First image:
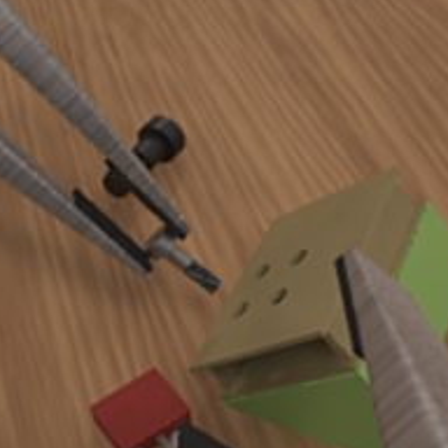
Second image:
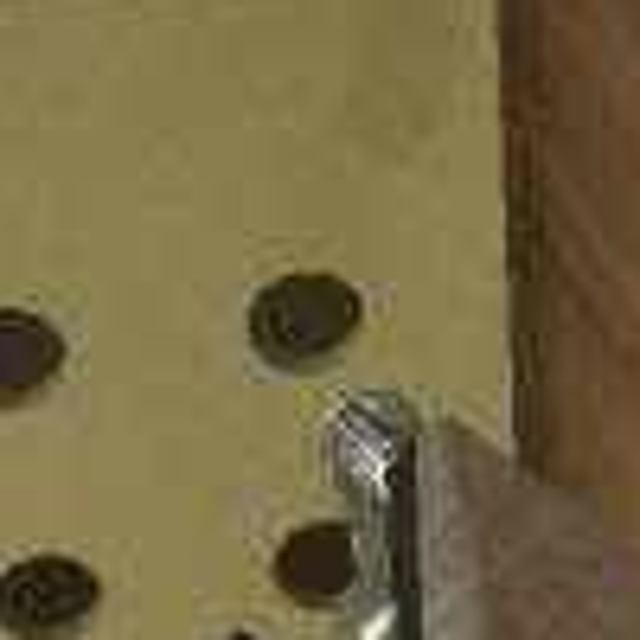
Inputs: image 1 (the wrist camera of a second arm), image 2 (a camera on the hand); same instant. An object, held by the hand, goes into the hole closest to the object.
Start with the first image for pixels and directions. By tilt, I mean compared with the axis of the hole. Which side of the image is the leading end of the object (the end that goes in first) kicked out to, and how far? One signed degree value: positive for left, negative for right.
-5.9°
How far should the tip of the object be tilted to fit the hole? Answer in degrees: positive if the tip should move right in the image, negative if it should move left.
-5.9°
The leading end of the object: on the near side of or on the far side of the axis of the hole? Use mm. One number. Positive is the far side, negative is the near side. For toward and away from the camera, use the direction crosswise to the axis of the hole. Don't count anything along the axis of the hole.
2.9
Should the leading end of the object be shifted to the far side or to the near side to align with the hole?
near side
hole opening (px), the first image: (240, 309)
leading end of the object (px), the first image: (216, 287)
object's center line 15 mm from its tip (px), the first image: (180, 259)
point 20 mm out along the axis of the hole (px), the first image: (197, 267)
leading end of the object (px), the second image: (369, 433)
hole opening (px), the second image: (306, 323)
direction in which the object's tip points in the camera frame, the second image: [-0.13, -0.60, 0.79]
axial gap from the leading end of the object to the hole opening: 10.0 mm
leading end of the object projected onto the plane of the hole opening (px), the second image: (351, 339)
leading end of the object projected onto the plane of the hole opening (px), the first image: (236, 308)
